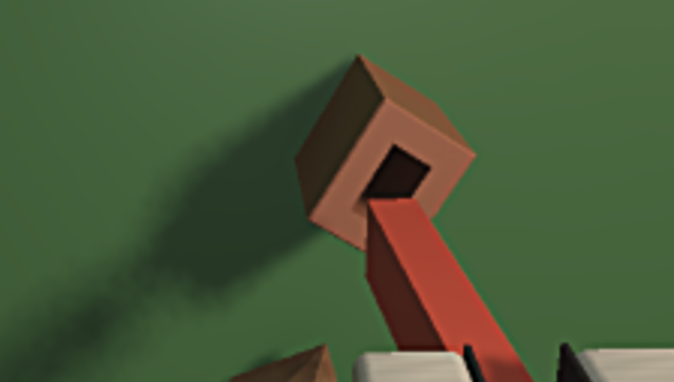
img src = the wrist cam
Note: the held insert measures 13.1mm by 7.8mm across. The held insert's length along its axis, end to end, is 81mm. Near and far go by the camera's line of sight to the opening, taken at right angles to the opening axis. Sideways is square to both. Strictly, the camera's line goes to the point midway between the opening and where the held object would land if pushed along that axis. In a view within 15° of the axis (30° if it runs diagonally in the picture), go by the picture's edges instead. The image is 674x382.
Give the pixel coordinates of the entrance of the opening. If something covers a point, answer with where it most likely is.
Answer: [390, 188]
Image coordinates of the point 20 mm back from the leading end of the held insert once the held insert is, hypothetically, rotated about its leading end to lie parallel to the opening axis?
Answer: [408, 283]
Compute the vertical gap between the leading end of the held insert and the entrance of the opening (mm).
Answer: 14.7
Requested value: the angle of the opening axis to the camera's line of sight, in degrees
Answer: 19
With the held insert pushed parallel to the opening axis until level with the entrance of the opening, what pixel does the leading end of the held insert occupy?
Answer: [378, 209]
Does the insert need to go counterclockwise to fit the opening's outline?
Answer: No
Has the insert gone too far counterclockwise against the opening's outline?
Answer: Yes
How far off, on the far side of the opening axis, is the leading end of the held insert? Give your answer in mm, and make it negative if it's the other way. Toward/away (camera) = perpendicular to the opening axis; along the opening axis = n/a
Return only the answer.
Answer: 2.5
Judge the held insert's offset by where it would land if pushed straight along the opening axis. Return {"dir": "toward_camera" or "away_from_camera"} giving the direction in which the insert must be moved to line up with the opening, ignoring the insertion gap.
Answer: {"dir": "toward_camera"}
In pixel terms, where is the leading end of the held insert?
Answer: [389, 238]
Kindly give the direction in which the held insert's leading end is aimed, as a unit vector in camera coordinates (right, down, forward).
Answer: [-0.11, -0.54, 0.83]
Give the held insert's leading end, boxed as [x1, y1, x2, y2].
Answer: [364, 198, 415, 276]
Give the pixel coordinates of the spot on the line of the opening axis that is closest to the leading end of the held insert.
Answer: [403, 215]
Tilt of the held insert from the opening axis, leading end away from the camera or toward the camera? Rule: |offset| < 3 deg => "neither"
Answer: Toward
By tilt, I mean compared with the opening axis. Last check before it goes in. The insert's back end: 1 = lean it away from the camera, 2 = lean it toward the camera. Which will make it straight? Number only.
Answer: 2
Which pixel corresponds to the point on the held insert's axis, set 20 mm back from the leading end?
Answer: [417, 289]
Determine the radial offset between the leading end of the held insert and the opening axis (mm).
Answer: 4.3
